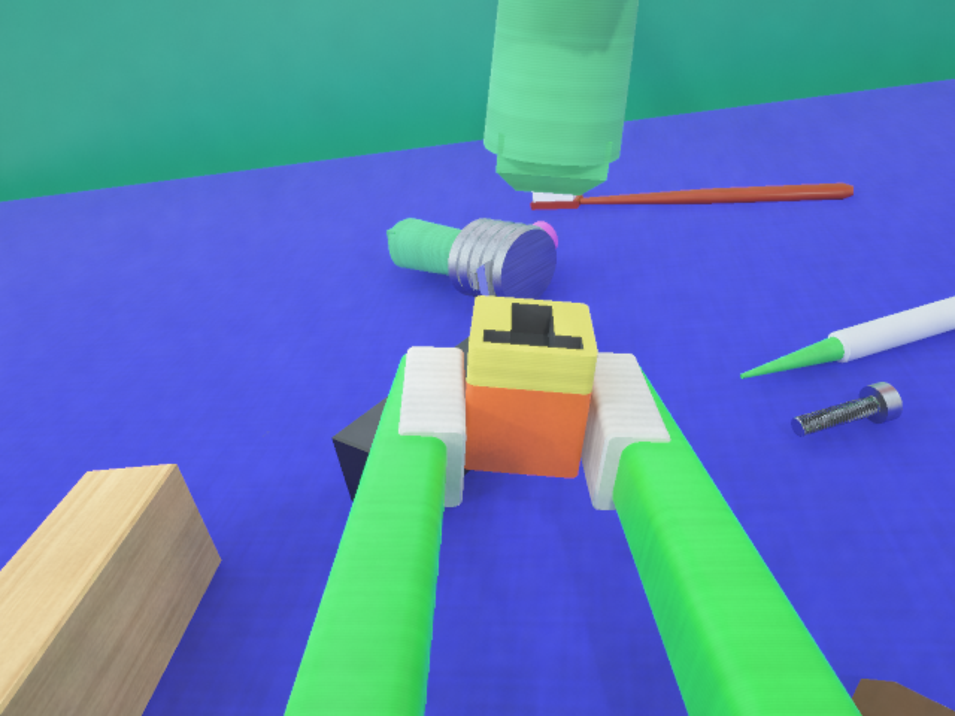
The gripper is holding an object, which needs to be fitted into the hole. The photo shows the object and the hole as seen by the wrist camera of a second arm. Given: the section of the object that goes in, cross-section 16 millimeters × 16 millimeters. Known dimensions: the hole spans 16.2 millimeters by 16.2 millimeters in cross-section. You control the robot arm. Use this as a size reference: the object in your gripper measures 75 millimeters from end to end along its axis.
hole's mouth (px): (532, 323)
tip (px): (546, 182)
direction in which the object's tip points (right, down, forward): [-0.06, 0.84, 0.53]
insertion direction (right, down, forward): [-0.06, 0.87, 0.48]
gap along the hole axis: 23 mm
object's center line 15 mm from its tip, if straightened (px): (558, 80)
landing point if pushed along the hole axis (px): (532, 315)
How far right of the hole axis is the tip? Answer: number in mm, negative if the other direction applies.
0
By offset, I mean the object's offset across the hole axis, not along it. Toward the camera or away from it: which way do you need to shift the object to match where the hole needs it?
Toward
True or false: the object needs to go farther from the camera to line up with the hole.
False
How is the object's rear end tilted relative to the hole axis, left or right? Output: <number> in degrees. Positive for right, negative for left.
0
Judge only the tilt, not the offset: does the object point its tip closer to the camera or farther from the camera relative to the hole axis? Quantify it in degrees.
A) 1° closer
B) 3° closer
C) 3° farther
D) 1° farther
C
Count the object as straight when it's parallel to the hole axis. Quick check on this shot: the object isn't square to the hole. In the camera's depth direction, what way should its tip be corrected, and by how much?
Toward the camera, 3°
